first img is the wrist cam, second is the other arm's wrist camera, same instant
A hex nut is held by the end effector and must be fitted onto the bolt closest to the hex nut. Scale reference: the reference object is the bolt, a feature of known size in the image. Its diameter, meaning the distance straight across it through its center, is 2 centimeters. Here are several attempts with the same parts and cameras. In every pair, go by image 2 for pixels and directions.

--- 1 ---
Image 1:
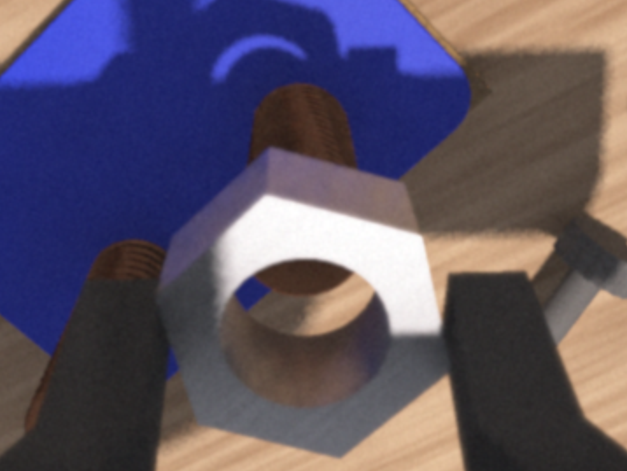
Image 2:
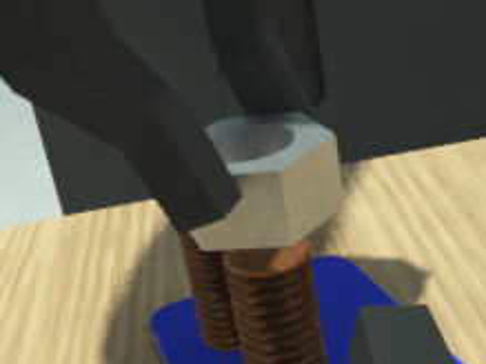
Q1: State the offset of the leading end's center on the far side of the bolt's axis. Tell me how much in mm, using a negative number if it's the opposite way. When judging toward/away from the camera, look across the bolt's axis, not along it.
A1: 0.0
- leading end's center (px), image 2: (258, 213)
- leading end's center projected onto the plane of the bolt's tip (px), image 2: (265, 249)

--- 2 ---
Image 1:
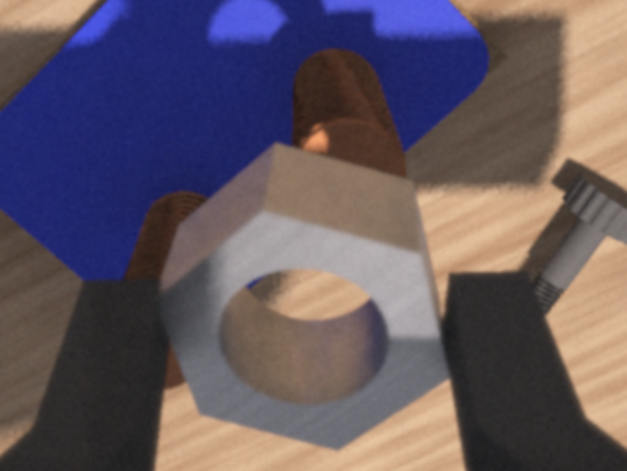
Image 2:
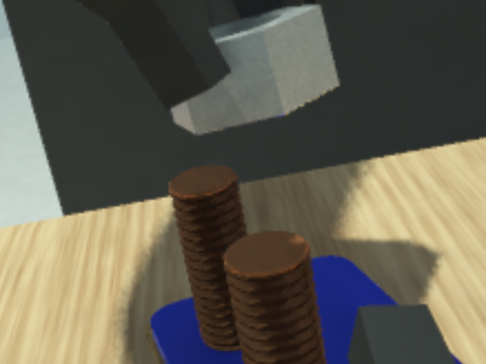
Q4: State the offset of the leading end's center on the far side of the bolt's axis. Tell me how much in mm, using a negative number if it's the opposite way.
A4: 6.5
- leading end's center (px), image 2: (254, 105)
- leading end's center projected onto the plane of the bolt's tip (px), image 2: (275, 234)
